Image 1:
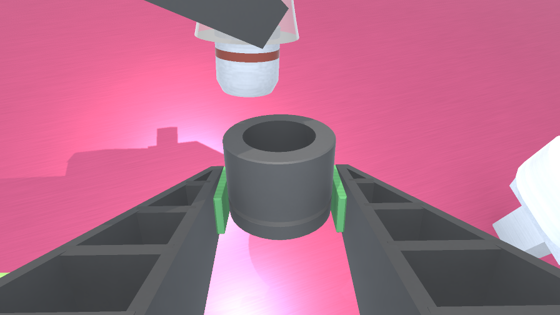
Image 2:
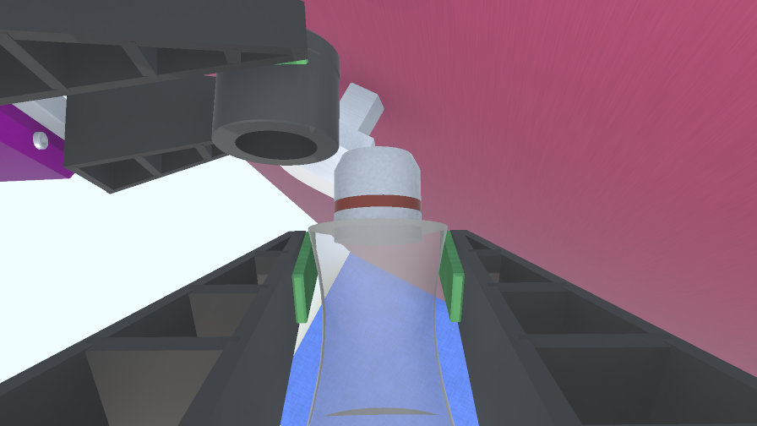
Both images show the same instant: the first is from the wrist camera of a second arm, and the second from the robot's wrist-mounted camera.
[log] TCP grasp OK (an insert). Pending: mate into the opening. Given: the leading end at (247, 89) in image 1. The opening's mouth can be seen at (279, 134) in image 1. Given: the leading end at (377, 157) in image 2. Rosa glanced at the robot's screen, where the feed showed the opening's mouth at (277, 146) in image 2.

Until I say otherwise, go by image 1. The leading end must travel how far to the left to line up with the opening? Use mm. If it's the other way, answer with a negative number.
-9.4

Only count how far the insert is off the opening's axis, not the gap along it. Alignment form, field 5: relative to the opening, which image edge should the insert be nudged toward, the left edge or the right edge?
Right edge

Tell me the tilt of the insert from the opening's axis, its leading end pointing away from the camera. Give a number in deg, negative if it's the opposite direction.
-0.6

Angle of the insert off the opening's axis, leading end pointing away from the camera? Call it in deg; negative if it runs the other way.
-0.6

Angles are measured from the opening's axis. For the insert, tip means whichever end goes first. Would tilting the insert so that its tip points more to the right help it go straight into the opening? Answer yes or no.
yes

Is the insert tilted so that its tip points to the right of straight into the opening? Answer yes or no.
no

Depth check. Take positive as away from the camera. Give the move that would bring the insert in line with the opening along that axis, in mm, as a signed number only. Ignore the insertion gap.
-25.9
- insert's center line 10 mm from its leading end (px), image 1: (247, 60)
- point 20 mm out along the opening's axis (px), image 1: (278, 65)
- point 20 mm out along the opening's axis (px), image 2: (273, 220)
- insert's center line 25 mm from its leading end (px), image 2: (378, 258)
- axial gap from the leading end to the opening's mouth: 5.7 mm
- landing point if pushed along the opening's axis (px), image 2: (376, 135)
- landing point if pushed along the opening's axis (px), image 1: (248, 104)
